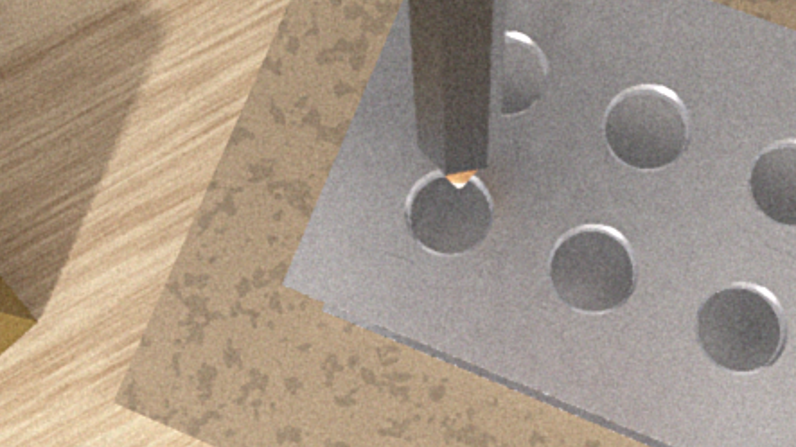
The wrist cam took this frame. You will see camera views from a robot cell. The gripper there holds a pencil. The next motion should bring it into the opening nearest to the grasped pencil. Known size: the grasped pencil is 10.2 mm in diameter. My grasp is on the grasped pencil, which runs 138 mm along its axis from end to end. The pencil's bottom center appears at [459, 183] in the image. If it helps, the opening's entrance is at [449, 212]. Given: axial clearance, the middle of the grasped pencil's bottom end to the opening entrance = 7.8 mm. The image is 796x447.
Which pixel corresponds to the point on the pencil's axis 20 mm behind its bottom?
[458, 117]
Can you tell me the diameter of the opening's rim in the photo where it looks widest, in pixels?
82 px
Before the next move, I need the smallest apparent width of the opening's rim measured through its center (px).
81 px
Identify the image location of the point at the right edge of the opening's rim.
[490, 211]
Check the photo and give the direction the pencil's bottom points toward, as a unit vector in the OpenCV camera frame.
[0.03, 0.46, 0.89]
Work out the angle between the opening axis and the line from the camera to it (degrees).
9 degrees
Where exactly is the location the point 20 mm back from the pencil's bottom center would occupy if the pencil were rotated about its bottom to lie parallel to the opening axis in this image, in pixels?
[451, 155]
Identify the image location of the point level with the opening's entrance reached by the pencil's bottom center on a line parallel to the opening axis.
[461, 193]
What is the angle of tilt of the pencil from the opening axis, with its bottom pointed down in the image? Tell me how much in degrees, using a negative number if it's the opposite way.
13
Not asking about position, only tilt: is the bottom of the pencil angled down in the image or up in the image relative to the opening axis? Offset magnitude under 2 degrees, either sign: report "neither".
Down
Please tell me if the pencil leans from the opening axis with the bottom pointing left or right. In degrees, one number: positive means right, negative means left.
-2
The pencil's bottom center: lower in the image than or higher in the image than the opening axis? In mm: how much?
Higher, 2.5 mm
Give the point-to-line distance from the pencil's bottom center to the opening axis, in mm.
3.0 mm
